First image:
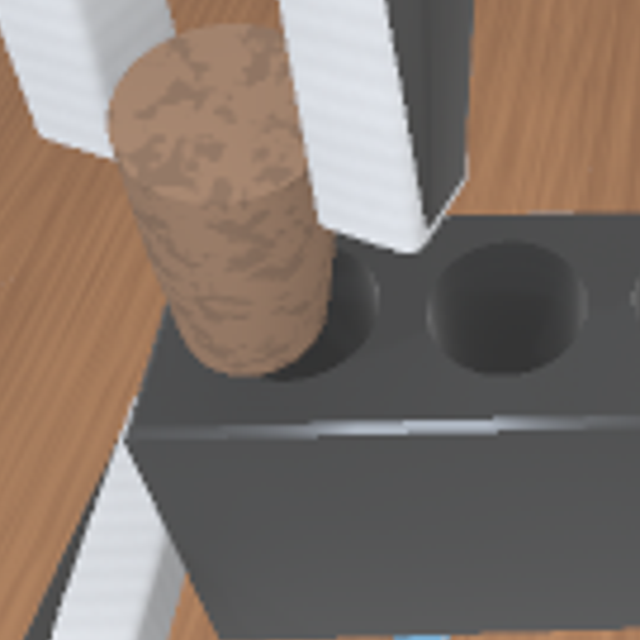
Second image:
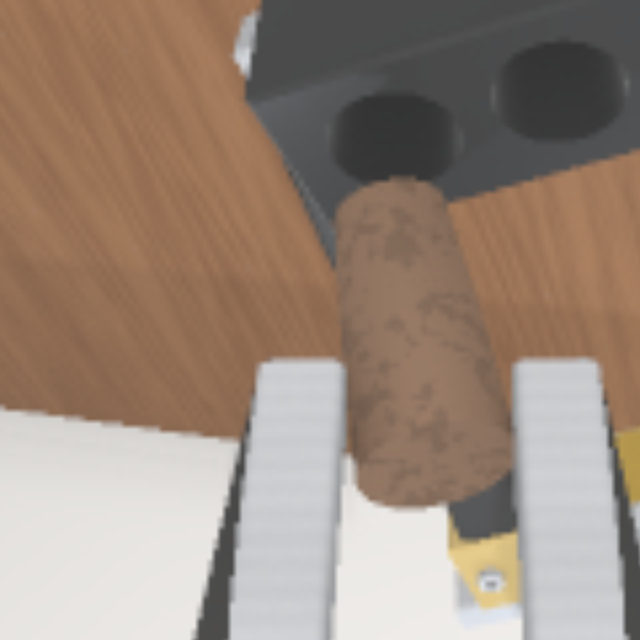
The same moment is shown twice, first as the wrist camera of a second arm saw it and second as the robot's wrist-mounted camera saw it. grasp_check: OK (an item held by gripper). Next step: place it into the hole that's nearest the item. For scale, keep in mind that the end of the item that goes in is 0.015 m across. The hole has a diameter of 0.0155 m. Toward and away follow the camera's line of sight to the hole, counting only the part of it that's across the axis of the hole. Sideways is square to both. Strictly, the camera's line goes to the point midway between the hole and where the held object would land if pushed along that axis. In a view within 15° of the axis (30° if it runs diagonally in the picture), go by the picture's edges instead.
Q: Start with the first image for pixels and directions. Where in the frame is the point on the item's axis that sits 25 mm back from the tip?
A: (231, 145)

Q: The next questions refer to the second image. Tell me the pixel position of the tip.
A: (390, 215)

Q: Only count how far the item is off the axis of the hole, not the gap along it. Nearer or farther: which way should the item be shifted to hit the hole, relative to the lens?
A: Nearer

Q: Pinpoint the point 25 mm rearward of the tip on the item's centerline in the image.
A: (429, 421)

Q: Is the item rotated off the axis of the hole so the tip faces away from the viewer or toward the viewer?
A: toward

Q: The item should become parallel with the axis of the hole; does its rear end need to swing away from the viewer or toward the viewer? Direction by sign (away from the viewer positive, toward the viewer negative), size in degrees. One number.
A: -4

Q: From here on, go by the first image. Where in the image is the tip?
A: (254, 307)

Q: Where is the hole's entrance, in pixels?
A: (298, 310)

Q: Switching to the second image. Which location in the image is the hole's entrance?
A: (394, 141)

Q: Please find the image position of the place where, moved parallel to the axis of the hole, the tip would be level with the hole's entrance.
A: (392, 171)

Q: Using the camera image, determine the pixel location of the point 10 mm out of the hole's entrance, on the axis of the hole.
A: (391, 208)

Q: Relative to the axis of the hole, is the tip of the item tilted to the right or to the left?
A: left

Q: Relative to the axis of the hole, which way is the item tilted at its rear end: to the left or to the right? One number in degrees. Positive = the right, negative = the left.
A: +11

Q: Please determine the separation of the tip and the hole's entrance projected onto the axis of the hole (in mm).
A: 6.7 mm

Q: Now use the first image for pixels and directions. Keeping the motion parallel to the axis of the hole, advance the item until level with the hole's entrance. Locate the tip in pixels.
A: (267, 350)

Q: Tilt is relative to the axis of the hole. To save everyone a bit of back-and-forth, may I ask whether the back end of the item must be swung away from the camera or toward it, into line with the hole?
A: Away
